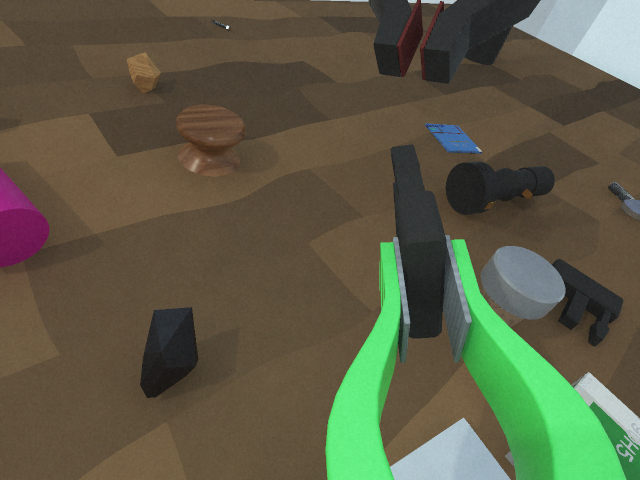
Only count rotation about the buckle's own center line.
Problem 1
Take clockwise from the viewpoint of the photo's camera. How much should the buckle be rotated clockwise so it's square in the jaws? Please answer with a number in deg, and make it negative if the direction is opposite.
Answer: 5
